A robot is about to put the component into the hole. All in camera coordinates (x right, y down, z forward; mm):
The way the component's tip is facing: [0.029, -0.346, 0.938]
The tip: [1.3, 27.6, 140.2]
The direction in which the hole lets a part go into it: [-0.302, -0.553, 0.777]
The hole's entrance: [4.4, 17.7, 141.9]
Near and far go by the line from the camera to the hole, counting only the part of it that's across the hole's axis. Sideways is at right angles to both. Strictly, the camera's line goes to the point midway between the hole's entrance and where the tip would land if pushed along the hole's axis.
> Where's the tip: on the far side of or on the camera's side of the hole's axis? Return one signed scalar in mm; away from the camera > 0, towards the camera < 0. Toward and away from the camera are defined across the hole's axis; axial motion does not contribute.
5.1
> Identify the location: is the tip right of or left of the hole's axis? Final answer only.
left
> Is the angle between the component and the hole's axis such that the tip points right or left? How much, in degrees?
right, 13°
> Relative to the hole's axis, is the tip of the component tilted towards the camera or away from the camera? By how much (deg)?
away, 21°
